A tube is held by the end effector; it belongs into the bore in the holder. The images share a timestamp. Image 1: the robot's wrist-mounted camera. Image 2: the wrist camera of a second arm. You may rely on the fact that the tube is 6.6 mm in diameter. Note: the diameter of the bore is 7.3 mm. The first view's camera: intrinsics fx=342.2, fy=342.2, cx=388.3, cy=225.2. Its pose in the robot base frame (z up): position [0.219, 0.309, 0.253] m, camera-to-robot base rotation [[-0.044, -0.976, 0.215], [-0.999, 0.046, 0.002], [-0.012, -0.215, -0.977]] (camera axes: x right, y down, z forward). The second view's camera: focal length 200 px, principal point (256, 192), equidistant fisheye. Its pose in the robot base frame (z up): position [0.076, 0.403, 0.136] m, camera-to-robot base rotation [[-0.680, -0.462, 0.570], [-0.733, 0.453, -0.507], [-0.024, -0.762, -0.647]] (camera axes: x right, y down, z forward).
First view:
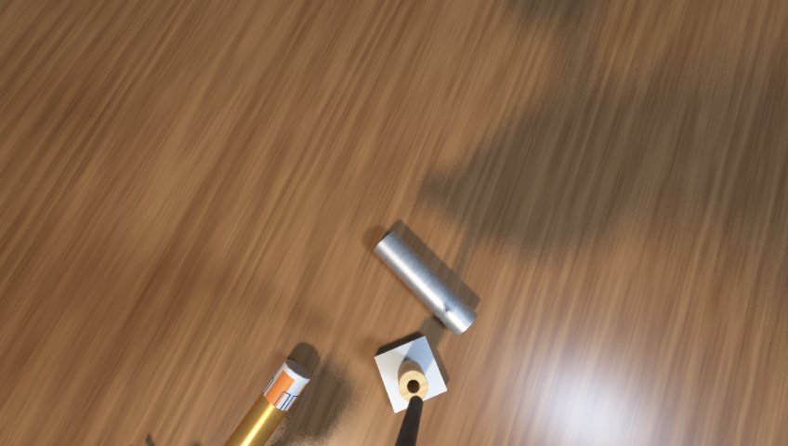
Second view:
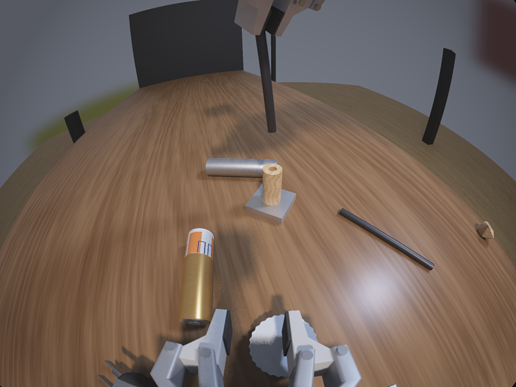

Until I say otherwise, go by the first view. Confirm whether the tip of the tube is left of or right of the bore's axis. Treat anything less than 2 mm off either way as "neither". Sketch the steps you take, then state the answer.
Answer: Tip at (416, 403), bore at (413, 386)
Gap along the axis ≈ 34.4 mm
Pushed straight in, it lands at (412, 385)
Its miss has a component of 1.2 px left
Scale that way ≈ 1.76 px/mm
Offset = 1.2 / 1.76 = 0.7 mm
=> neither
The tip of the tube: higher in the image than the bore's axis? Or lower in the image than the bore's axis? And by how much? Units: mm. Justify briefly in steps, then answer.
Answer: Tip at (416, 403), bore at (413, 386)
Gap along the axis ≈ 34.4 mm
Pushed straight in, it lands at (412, 385)
Its miss has a component of 1.0 px up in the image
Scale that way ≈ 1.9 px/mm
Offset = 1.0 / 1.9 = 0.5 mm
=> higher, 0.5 mm
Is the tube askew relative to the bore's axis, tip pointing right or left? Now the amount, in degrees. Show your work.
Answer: Tip at (416, 403)
30 mm back along its center line: (410, 425)
If it were straight, that would be at (421, 425)
The difference has a component of 10.7 px left
At about 2.6 px/mm, that's 10.7 / 2.6 = 4.1 mm
Its rear end leans asin(4.1 / 30) = 8° that way, so its tip points right
=> right, 8°
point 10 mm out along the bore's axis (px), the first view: (414, 390)
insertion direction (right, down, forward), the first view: [0.01, 0.21, 0.98]
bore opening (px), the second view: (272, 168)
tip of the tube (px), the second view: (272, 130)
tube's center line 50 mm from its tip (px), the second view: (264, 65)
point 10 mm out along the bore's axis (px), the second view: (272, 158)
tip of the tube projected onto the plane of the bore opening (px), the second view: (271, 168)
